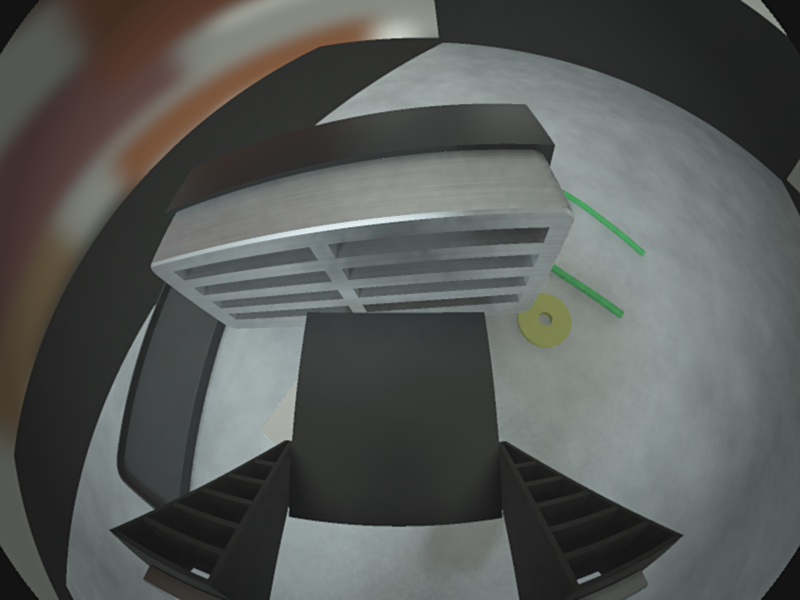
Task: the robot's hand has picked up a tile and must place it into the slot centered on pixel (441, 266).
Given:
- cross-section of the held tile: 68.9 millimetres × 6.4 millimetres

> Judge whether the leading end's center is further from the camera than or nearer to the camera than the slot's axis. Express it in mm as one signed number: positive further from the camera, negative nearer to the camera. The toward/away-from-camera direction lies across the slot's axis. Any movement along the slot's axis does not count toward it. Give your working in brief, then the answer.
Leading end at x=395, y=316, slot at x=441, y=266
Gap along the axis ≈ 10.7 mm
Pushed straight in, it lands at x=395, y=291
Its miss has a component of 23.8 px further from the camera
Scale that way ≈ 1.39 px/mm
Offset = 23.8 / 1.39 = 17.1 mm
=> 17.1
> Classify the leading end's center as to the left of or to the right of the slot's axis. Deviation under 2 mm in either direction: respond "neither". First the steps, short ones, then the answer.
Leading end at x=395, y=316, slot at x=441, y=266
Gap along the axis ≈ 10.7 mm
Pushed straight in, it lands at x=395, y=291
Its miss has a component of 46.3 px to the left
Scale that way ≈ 2.66 px/mm
Offset = 46.3 / 2.66 = 17.4 mm
=> left
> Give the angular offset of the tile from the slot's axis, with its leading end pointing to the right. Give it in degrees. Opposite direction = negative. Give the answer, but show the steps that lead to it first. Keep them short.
Leading end at x=395, y=316
50 mm back along its center line: x=395, y=450
If it were straight, that would be at x=394, y=449
The difference has a component of 0.9 px to the right
At about 2.99 px/mm, that's 0.9 / 2.99 = 0.3 mm
Its tail end leans asin(0.3 / 50) = 0° that way
=> 0
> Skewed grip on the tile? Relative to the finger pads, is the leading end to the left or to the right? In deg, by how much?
0°
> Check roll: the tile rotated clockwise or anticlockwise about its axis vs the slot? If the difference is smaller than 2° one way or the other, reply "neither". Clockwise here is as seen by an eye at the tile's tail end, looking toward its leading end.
clockwise
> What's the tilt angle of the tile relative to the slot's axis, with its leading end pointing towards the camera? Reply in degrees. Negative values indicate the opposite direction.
-3
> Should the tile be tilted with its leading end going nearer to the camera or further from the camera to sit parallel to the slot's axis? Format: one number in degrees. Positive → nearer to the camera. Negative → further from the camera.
3
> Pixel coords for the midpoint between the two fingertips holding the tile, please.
x=395, y=457
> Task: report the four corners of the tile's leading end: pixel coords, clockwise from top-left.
x=307, y=311, x=484, y=311, x=480, y=319, x=311, y=319
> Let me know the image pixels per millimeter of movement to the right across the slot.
2.8
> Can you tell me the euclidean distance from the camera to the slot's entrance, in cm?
10.3 cm
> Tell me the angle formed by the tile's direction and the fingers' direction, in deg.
42°
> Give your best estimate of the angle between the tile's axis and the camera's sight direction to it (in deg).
63°
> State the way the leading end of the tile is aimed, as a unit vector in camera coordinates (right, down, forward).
[0.00, -0.86, 0.51]
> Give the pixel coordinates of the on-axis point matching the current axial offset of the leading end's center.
x=443, y=293
